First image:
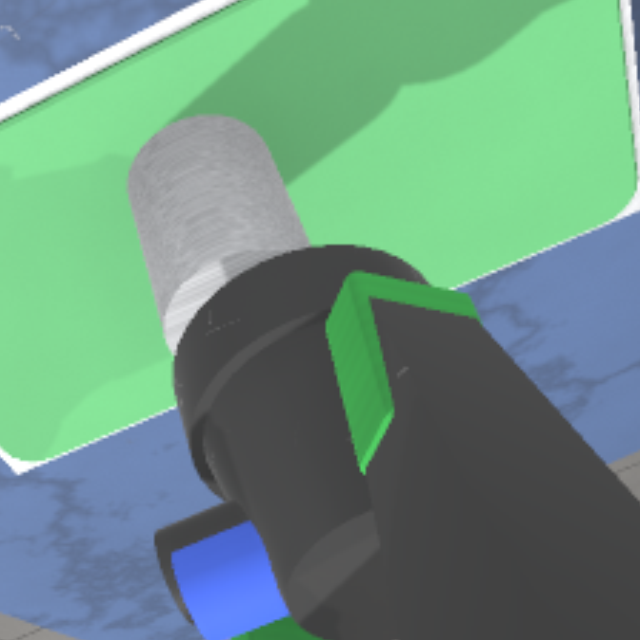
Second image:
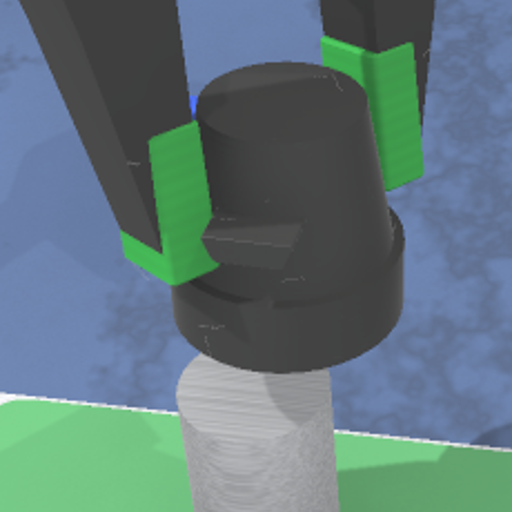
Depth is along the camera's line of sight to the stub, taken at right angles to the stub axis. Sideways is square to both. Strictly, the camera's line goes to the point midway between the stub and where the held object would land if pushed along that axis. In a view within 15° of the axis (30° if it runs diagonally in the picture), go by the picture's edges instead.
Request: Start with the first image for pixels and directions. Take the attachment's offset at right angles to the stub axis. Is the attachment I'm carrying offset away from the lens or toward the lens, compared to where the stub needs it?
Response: It's offset toward the lens.
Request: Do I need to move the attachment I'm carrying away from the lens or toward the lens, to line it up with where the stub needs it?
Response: I need to move it away from the lens.
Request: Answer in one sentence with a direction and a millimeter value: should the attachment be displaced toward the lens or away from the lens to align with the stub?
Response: It should be displaced 4 mm away from the lens.
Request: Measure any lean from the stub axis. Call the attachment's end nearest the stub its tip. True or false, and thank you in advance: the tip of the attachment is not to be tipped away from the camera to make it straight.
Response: True
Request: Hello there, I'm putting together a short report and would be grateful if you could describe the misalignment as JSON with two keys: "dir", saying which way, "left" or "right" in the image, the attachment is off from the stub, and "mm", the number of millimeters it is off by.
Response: {"dir": "right", "mm": 6}
